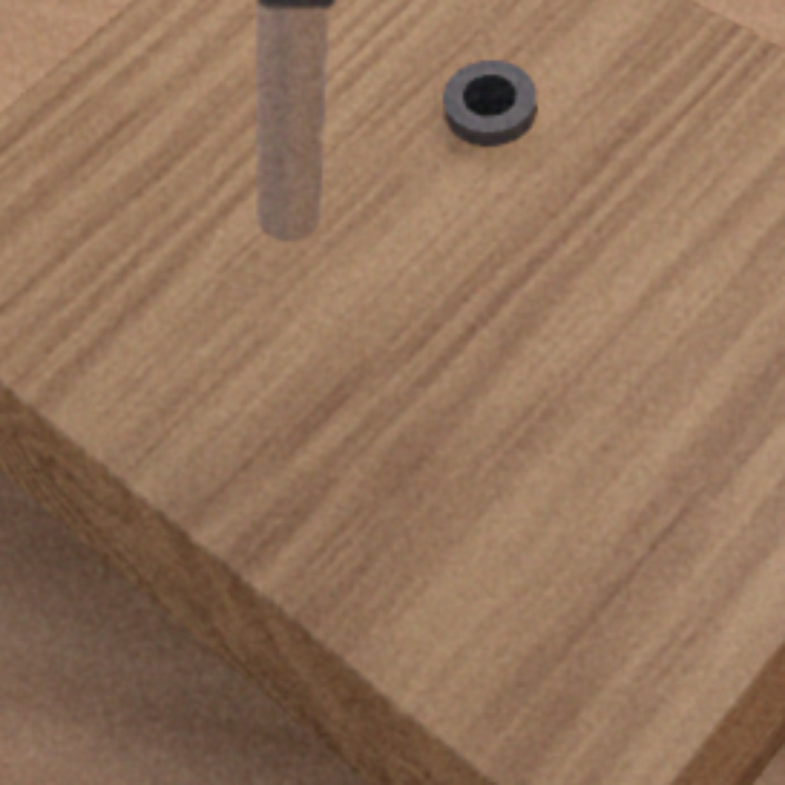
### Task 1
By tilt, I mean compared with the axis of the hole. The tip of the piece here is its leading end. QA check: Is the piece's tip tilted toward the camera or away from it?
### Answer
The tip is tilted 2° away from the camera.
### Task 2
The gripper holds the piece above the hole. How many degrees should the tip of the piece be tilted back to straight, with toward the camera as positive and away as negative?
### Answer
+2°
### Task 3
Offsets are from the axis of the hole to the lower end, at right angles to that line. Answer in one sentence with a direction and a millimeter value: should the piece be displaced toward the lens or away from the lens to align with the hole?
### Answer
It should be displaced 31.3 mm away from the lens.
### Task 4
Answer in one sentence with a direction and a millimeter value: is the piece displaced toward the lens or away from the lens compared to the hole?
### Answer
It is displaced 31.3 mm toward the lens.
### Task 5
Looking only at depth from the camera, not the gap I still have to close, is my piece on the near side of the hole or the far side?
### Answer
It's on the near side.
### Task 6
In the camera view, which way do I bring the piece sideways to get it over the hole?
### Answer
To the right
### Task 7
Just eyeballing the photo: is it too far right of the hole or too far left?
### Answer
It's too far left.
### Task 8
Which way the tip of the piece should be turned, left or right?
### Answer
It should be turned to the right.
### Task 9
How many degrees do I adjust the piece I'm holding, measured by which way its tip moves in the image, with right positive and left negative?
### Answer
7°
